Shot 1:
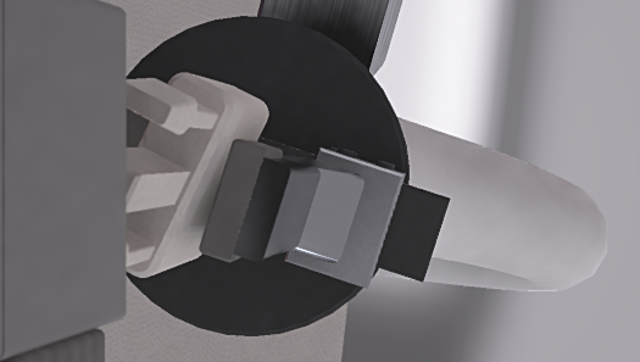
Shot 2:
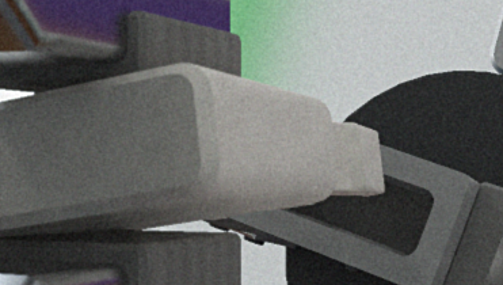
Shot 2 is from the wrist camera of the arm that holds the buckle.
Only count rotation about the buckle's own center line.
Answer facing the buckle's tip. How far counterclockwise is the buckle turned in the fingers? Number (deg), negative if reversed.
-8.8
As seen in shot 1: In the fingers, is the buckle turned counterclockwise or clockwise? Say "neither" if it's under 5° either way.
clockwise
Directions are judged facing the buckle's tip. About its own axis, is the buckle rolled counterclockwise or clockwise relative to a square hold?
clockwise
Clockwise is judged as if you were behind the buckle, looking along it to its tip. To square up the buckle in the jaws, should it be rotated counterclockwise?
no
